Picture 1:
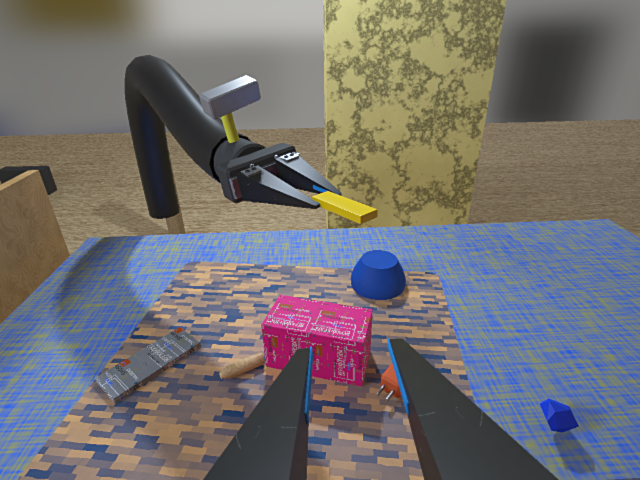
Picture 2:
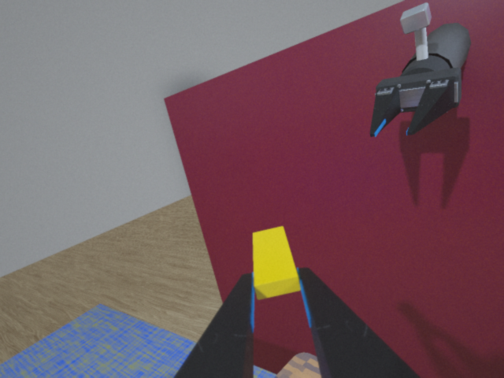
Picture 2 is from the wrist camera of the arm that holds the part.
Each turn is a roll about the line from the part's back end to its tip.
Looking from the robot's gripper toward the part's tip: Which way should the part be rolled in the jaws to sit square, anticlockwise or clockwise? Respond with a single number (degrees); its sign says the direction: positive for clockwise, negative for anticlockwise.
6
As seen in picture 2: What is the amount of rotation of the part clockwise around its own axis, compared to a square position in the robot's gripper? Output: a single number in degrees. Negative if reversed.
-6
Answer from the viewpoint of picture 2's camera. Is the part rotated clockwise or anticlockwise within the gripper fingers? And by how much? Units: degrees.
anticlockwise, 6°
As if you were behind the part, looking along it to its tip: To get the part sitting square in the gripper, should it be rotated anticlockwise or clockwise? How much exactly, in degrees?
clockwise, 6°
